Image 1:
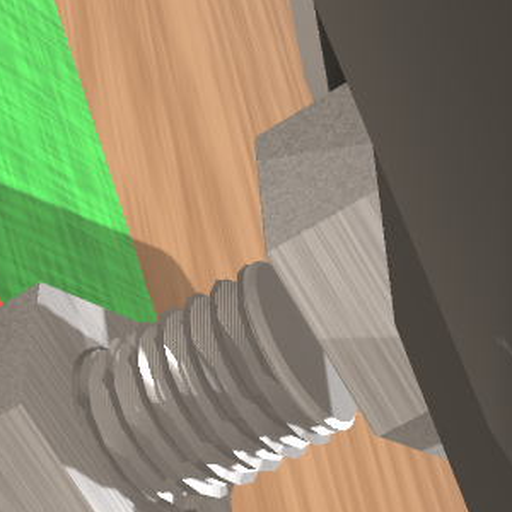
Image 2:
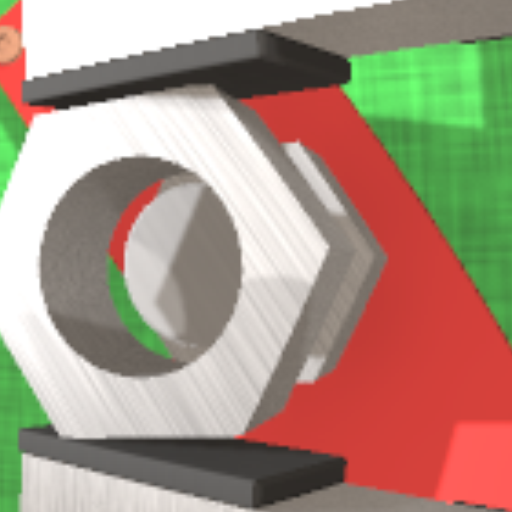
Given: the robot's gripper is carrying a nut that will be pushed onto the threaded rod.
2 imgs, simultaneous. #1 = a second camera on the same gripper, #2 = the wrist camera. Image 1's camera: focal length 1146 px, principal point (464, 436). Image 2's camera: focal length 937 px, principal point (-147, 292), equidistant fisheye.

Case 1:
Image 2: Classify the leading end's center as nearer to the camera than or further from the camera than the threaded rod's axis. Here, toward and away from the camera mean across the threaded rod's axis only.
Nearer
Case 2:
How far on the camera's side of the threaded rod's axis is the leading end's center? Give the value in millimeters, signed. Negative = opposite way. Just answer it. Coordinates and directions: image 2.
1.5
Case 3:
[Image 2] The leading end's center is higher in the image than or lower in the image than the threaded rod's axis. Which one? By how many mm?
0.4 mm lower
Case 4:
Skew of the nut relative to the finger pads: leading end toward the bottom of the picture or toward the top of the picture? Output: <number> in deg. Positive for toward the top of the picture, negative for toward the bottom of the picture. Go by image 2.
0
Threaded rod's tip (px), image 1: (308, 342)
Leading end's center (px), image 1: (352, 306)
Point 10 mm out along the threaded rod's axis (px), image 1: (392, 296)
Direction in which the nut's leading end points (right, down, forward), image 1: [-0.87, 0.44, 0.23]
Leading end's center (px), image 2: (192, 267)
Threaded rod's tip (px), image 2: (197, 264)
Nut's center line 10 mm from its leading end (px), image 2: (161, 267)
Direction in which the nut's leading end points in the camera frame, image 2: [0.63, -0.02, 0.78]
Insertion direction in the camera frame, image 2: [0.63, -0.02, 0.78]
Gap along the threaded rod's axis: 6.2 mm
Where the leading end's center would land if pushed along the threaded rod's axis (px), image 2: (208, 268)
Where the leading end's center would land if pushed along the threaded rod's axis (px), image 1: (300, 335)
